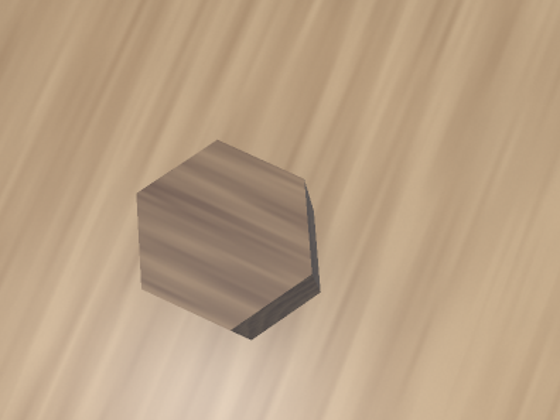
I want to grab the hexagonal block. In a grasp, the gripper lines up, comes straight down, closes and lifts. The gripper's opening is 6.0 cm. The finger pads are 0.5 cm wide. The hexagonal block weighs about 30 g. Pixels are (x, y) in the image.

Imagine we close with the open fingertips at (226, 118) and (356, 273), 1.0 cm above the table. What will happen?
A finger catches its edge, and pushes it aside.
